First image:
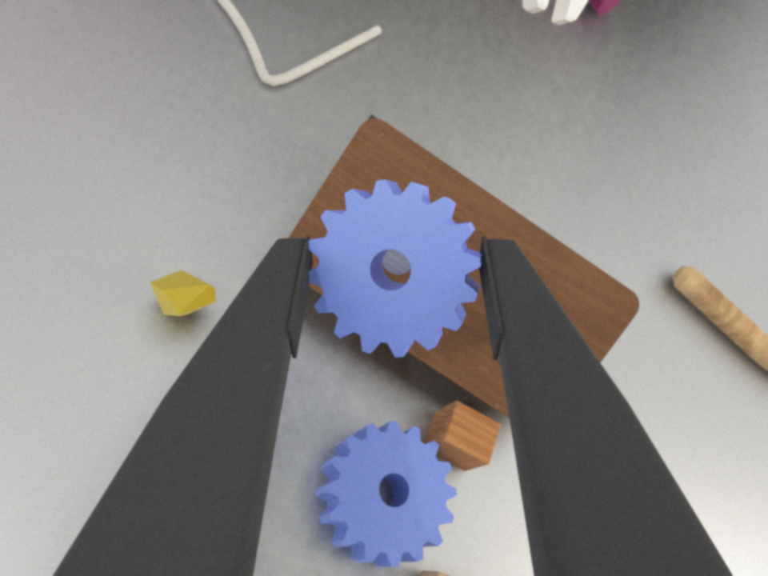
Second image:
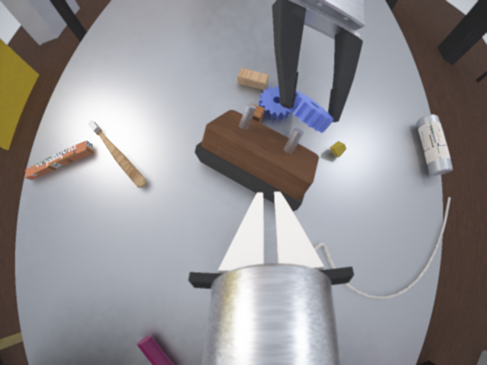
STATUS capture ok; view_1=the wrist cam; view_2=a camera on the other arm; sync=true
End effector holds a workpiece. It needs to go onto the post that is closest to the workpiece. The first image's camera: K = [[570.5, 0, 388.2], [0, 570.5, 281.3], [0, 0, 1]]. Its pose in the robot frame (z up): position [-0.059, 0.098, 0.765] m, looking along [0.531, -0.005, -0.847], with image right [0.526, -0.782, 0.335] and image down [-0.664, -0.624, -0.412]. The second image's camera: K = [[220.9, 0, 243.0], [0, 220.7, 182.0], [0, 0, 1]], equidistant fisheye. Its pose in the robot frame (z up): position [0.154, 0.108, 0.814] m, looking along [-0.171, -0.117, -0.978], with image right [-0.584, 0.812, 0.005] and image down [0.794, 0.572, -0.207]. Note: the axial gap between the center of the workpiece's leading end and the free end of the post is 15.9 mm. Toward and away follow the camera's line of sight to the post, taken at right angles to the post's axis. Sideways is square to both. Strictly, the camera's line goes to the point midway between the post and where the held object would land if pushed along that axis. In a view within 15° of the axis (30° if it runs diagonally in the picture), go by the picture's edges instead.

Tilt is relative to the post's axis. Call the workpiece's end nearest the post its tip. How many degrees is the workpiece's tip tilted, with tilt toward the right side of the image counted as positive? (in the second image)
-9°
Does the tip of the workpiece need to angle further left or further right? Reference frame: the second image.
Further right
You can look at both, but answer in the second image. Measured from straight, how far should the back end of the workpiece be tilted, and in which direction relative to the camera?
6°, toward the camera
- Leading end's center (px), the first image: (401, 264)
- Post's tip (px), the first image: (398, 257)
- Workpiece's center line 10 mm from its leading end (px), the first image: (394, 267)
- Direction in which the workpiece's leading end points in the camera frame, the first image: [0.20, -0.12, 0.97]
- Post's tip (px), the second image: (299, 130)
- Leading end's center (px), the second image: (305, 117)
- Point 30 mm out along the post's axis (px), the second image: (312, 105)
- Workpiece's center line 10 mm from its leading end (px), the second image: (311, 109)
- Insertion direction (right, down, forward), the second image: [-0.31, 0.69, 0.66]
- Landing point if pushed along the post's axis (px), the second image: (298, 130)
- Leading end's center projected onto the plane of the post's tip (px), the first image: (400, 259)
